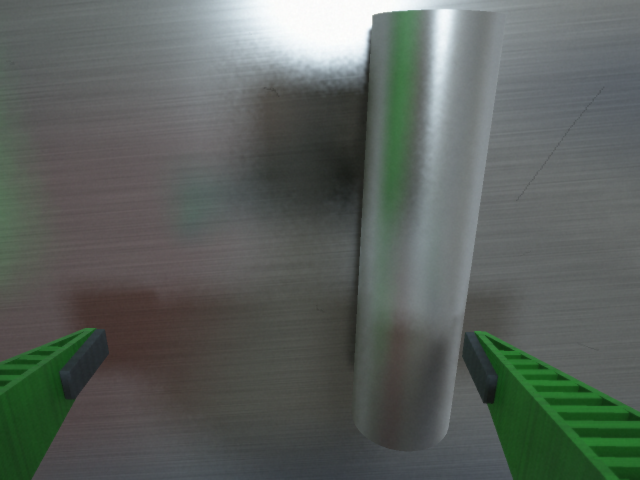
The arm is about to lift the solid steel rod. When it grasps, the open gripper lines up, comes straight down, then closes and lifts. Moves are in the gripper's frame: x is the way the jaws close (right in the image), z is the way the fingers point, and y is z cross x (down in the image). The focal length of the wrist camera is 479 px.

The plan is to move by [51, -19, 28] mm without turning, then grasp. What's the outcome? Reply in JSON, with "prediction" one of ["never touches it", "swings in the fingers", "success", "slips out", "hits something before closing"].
{"prediction": "success"}

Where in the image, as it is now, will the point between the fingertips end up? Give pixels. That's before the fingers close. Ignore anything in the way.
[468, 232]

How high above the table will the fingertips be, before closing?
10 mm

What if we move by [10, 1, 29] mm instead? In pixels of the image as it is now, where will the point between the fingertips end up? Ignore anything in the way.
[324, 293]
